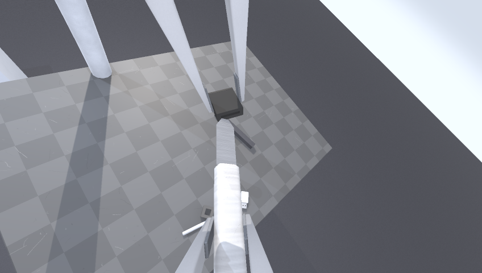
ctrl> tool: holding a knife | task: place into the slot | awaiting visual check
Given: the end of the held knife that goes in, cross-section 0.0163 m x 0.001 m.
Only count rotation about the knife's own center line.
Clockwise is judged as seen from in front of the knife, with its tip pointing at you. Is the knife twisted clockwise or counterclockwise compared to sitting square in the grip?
Counterclockwise
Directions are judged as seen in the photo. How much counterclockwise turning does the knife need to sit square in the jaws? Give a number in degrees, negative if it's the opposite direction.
27
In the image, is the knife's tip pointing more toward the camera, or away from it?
Away
